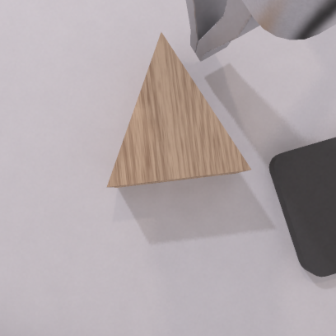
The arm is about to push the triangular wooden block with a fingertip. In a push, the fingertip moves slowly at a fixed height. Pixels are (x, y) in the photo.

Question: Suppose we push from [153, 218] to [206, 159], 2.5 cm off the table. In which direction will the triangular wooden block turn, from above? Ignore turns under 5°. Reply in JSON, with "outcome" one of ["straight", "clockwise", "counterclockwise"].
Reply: {"outcome": "counterclockwise"}
